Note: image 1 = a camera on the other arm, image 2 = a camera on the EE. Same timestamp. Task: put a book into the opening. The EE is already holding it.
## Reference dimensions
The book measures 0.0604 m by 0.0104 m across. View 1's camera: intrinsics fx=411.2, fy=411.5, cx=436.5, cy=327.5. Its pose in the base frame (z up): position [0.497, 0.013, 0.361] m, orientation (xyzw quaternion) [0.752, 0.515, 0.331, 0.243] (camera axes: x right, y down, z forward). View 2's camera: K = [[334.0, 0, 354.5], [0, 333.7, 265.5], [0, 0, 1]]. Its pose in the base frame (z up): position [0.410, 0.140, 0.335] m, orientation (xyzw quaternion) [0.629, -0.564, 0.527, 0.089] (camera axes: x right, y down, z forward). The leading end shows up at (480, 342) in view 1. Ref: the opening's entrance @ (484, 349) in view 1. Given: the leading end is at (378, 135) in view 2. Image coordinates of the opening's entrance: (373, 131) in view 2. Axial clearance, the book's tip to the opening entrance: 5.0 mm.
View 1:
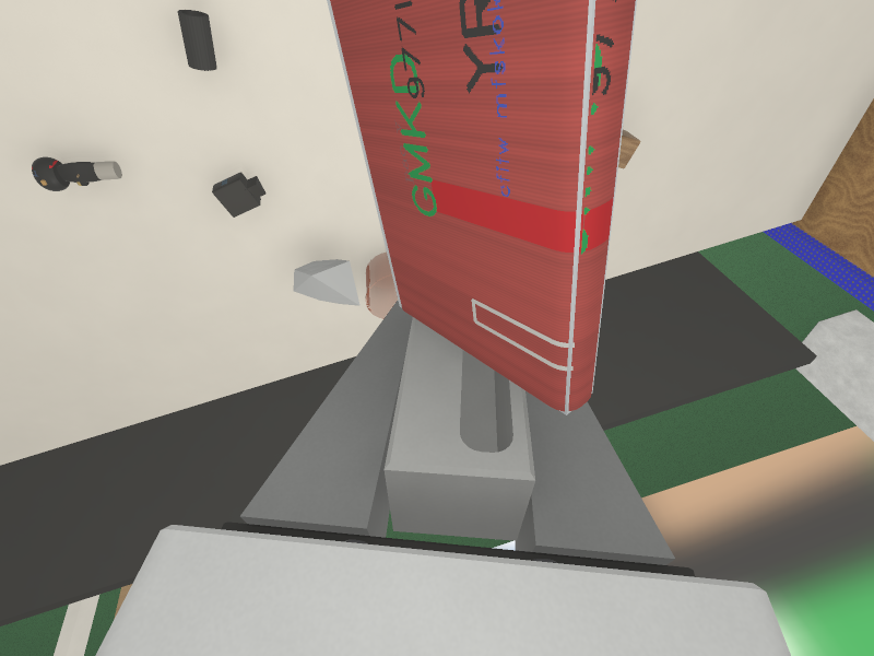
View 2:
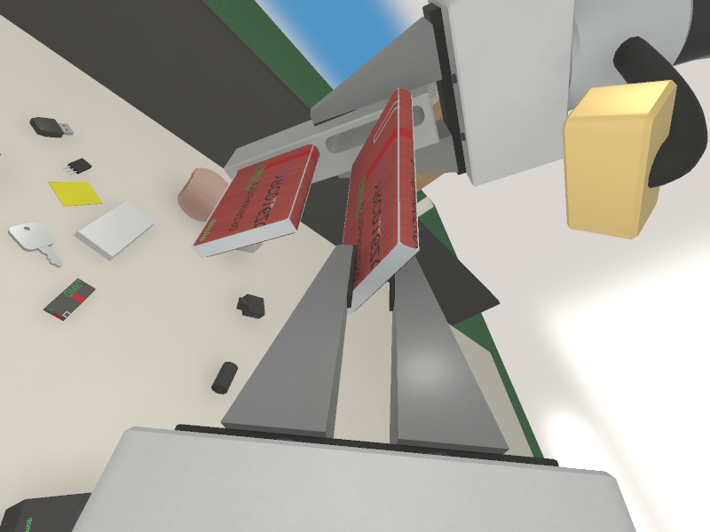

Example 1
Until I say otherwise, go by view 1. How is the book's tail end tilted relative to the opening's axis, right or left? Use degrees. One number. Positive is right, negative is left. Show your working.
Leading end at (480, 342)
50 mm back along its center line: (457, 125)
If it were straight, that would be at (501, 127)
The difference has a component of 45.4 px left
At about 5.75 px/mm, that's 45.4 / 5.75 = 7.9 mm
Its tail end leans asin(7.9 / 50) = 9° that way, so its leading end points right
Answer: -9
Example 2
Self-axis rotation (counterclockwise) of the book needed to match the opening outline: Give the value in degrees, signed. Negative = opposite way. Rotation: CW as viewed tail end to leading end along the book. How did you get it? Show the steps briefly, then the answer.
Across its leading end, its midline runs from (467, 351) to (493, 334)
Matched to the opening, that would run from (462, 344) to (498, 341)
So it's rolled about 43° counterclockwise
Answer: -43
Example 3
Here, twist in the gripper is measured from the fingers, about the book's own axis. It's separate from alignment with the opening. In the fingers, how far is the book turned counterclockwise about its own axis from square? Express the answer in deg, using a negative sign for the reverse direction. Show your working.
Across its leading end, its midline runs from (467, 351) to (493, 334)
Square in the fingers, that would run from (473, 354) to (486, 332)
So it's rolled about 25° clockwise
Answer: -25
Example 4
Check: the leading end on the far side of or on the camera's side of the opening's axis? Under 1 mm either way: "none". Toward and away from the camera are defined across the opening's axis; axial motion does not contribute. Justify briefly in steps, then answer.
View 1: leading end at (480, 342), opening at (484, 349)
View 2: leading end at (378, 135), opening at (373, 131)
Let g be the gap along the axis, d the offset away from view 1's camera, and s the offset to the right in view 1
s ≈ -1.3 mm
In view 1 it looks 1.4 mm out along the axis: 0.72 g + 0.69 d + 0.01 s = 1.4
In view 2 it looks 3.5 mm across the axis (right is positive): -0.95 d - 0.32 s = 3.5
Solving: g = 5.1 mm, d = -3.2 mm
Answer: camera's side
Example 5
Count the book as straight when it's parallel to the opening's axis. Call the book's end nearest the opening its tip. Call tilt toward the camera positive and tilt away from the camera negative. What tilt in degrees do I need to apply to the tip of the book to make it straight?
-3°
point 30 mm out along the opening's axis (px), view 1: (496, 248)
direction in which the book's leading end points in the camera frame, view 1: [0.14, 0.80, 0.59]
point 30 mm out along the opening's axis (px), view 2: (371, 155)
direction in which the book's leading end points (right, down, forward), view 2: [0.07, -0.82, 0.57]
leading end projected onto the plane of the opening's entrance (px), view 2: (378, 131)
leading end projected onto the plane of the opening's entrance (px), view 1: (478, 357)
